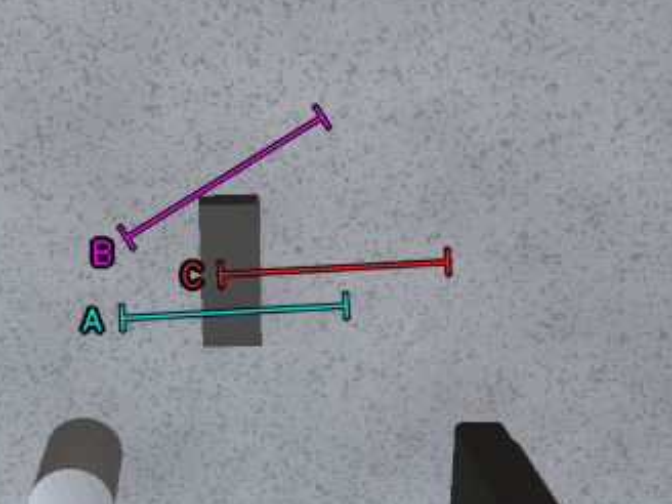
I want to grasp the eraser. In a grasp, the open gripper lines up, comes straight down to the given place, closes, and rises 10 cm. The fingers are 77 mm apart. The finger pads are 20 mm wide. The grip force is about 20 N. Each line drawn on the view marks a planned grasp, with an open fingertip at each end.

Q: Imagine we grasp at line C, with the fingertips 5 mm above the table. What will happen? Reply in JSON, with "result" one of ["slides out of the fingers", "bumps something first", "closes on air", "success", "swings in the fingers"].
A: {"result": "bumps something first"}
